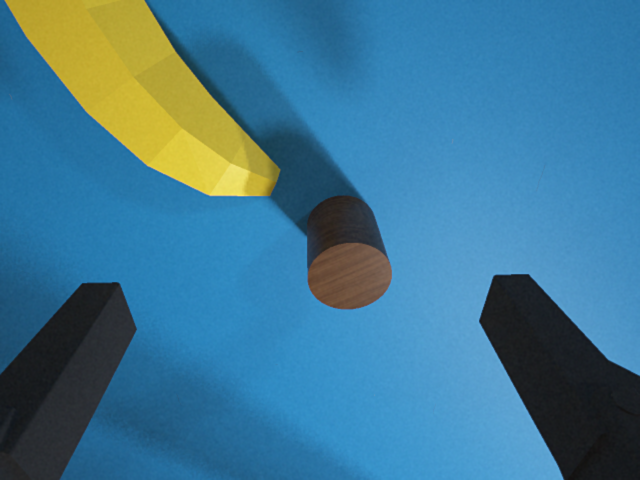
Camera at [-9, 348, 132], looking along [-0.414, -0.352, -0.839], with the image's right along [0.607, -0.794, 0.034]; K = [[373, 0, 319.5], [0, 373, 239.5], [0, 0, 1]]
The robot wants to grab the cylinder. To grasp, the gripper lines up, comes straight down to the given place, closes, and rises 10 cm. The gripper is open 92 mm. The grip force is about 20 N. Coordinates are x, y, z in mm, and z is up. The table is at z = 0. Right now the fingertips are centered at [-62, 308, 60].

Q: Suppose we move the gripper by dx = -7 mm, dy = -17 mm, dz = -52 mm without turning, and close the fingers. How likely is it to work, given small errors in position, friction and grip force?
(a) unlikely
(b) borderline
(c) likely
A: c
